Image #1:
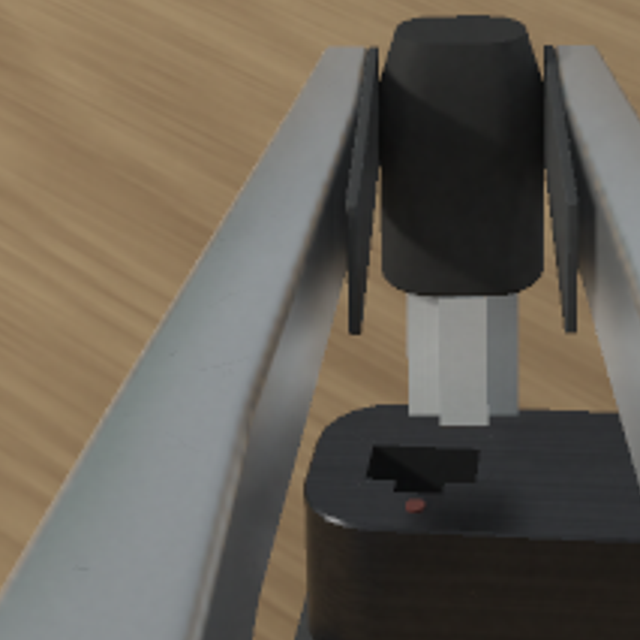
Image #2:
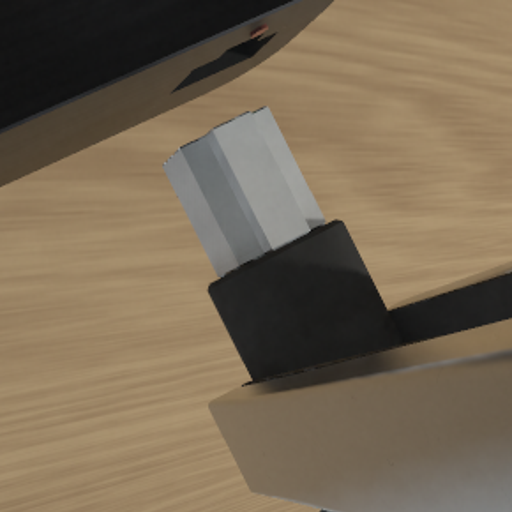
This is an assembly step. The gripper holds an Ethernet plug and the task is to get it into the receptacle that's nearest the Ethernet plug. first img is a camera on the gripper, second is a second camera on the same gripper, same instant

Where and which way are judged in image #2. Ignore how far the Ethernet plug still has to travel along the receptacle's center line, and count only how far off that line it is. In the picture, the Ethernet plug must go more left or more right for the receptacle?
More right

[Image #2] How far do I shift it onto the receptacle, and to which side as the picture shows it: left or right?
5 mm to the right

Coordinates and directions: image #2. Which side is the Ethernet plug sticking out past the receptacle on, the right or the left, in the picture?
left
